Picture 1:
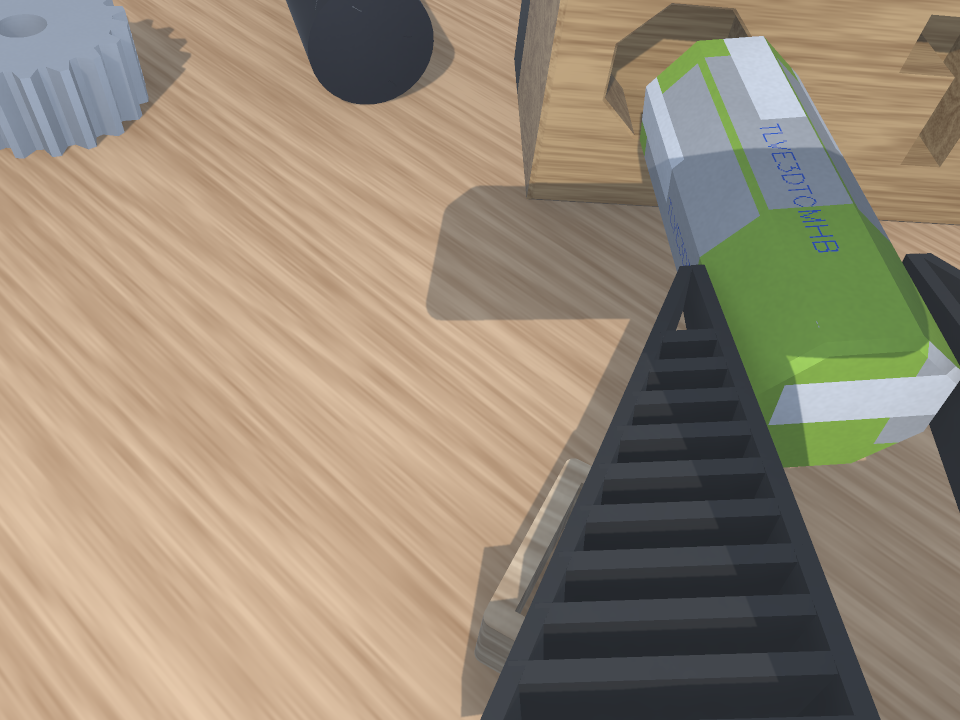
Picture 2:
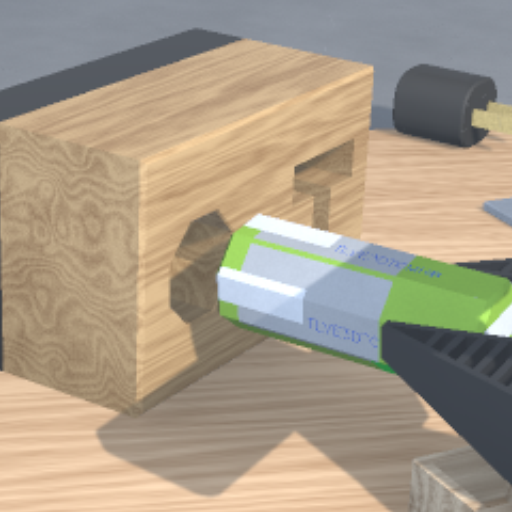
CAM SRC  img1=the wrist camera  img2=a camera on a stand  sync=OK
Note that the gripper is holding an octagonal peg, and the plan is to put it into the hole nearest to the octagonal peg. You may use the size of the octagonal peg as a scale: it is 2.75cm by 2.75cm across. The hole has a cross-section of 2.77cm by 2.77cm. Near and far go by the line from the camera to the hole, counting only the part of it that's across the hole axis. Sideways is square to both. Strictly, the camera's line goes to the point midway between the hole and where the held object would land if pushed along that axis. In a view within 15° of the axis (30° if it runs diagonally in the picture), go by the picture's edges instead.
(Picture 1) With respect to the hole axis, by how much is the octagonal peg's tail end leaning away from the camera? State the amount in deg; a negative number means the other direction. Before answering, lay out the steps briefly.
Tip at (714,105)
50 mm back along its center line: (792,296)
If it were straight, that would be at (787,296)
The difference has a component of 1.8 px further from the camera
At about 4.33 px/mm, that's 1.8 / 4.33 = 0.4 mm
Its tail end leans asin(0.4 / 50) = 0° that way
Final answer: 0
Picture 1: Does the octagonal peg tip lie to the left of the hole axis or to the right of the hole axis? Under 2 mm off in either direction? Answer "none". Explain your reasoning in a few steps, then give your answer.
Tip at (714,105), hole at (680,78)
Gap along the axis ≈ 9.8 mm
Pushed straight in, it lands at (704,77)
Its miss has a component of 22.5 px to the right
Scale that way ≈ 5.46 px/mm
Offset = 22.5 / 5.46 = 4.1 mm
Final answer: Right
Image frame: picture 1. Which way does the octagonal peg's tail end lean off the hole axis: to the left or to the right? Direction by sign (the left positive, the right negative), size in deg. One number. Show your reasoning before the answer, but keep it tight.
Tip at (714,105)
50 mm back along its center line: (792,296)
If it were straight, that would be at (787,296)
The difference has a component of 5.5 px to the right
At about 7.35 px/mm, that's 5.5 / 7.35 = 0.7 mm
Its tail end leans asin(0.7 / 50) = 1° that way, so its tip points to the left
Final answer: -1
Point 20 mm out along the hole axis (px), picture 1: (701,138)
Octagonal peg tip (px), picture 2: (244,270)
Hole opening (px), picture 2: (202,268)
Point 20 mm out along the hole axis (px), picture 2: (268,287)
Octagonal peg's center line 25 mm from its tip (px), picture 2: (329,293)
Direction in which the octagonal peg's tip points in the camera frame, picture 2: [-0.85, -0.27, 0.46]
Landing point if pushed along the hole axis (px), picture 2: (212,260)
